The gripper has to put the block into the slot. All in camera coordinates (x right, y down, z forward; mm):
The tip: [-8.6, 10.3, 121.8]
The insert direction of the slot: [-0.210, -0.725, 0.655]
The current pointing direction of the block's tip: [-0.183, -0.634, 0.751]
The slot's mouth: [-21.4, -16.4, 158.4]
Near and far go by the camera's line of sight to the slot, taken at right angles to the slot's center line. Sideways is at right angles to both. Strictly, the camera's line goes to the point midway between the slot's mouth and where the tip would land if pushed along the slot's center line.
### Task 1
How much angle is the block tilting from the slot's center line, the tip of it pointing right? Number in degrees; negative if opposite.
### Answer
1
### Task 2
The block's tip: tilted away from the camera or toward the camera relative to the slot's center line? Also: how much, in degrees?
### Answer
away, 8°
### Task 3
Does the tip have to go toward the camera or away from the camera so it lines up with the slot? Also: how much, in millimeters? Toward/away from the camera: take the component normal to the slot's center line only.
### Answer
away, 9.1 mm
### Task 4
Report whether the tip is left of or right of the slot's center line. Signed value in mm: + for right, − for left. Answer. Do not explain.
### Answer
3.7
